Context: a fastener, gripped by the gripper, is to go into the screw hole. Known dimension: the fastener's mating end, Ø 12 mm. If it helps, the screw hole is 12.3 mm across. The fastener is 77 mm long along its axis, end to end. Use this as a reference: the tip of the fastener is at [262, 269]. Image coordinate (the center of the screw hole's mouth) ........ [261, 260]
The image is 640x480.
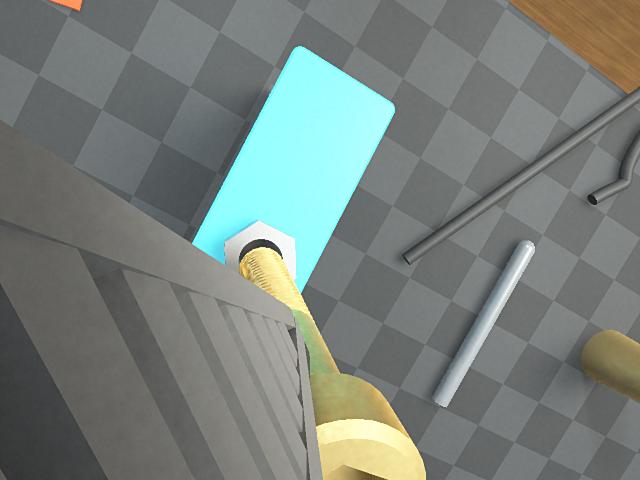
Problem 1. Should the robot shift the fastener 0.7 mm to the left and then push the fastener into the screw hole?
No. That move goes the wrong way. Tilt the fastener's back end 8° toward the top of the picture, pivoting on its tip. Shift the fastener 0.7 mm to the right. Then push it straight in.
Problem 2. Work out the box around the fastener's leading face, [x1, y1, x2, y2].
[239, 247, 284, 290]
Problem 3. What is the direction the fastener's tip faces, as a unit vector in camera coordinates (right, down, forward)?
[-0.23, -0.24, 0.94]
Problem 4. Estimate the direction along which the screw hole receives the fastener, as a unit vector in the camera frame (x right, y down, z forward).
[-0.22, -0.10, 0.97]
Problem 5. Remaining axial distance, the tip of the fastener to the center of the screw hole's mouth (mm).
Can't tell exactly when looking along the axis: about 4 to 18 mm. A side view would help.
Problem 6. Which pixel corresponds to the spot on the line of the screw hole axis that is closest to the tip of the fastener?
[264, 267]
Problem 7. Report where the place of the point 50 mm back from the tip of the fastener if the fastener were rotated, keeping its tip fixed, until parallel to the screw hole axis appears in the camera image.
[291, 326]
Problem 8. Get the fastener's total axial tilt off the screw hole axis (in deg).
8°
